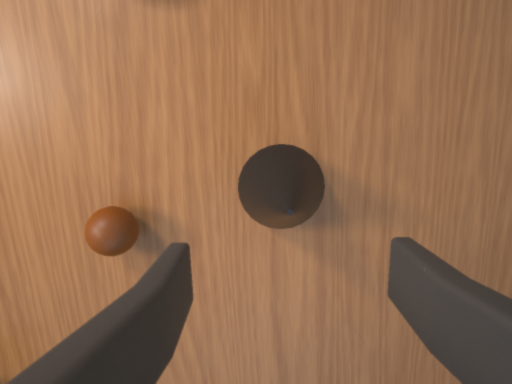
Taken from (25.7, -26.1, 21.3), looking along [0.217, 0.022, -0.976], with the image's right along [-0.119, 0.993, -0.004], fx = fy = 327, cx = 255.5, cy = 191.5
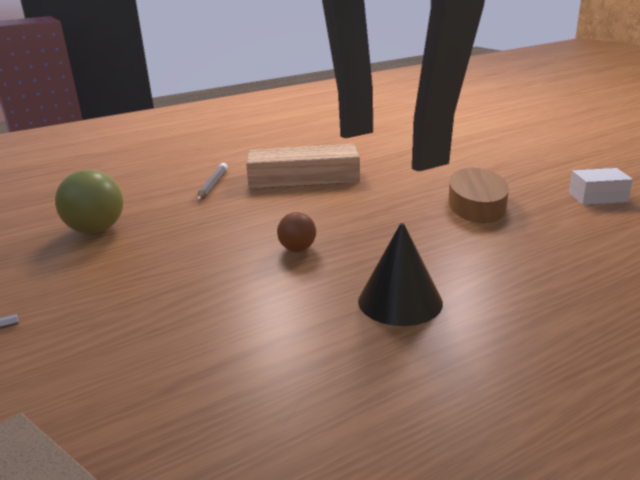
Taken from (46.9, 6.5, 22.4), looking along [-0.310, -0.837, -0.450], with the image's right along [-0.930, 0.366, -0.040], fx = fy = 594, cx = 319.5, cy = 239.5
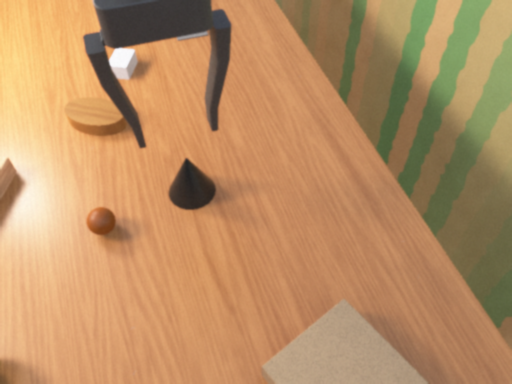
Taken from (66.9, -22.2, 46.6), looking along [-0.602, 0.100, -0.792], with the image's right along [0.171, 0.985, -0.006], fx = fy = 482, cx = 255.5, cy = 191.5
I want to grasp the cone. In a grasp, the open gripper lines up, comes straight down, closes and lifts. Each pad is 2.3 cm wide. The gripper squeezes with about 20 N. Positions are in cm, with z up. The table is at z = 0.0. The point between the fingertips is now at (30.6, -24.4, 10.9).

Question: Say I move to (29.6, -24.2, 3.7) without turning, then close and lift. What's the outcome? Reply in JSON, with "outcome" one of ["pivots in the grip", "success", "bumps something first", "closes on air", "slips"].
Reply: {"outcome": "success"}

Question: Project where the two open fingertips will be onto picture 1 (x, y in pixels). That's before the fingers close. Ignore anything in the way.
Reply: (222, 197) and (345, 194)

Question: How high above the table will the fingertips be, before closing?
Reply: 3.7 cm

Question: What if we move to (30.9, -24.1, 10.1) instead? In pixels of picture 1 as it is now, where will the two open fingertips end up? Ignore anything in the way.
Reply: (203, 269) and (387, 265)

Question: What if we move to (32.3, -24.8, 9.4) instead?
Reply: (184, 292) and (354, 288)
